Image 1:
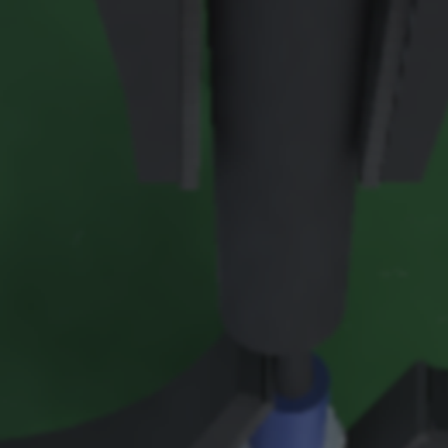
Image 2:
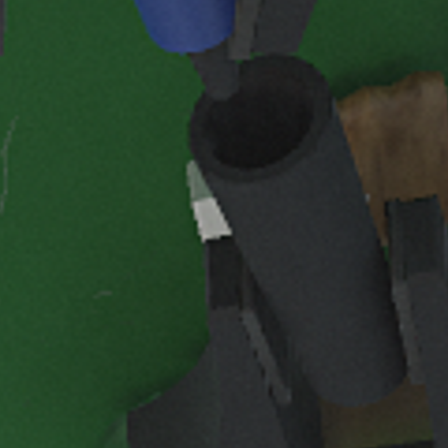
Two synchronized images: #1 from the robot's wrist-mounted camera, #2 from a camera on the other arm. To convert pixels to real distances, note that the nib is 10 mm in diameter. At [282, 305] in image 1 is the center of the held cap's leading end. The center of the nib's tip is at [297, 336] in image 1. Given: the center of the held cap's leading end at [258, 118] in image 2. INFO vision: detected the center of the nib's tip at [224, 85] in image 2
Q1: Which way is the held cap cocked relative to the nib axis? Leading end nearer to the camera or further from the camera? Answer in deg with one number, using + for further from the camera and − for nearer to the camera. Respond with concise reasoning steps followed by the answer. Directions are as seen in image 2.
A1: Leading end at [258, 118]
50 mm back along its center line: [353, 343]
If it were straight, that would be at [342, 383]
The difference has a component of 32.7 px further from the camera
At about 6.94 px/mm, that's 32.7 / 6.94 = 4.7 mm
Its back end leans asin(4.7 / 50) = 5° that way, so its leading end points nearer to the camera
So: -5
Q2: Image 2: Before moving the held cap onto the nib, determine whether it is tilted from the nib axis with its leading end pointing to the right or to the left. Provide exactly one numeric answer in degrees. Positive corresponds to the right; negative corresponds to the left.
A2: -3
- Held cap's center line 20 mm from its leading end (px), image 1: [285, 166]
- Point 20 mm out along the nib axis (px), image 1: [308, 224]
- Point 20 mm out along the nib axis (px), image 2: [268, 217]
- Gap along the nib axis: 5.6 mm
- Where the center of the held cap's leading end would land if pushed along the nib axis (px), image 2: [245, 77]
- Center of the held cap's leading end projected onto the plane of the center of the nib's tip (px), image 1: [279, 333]
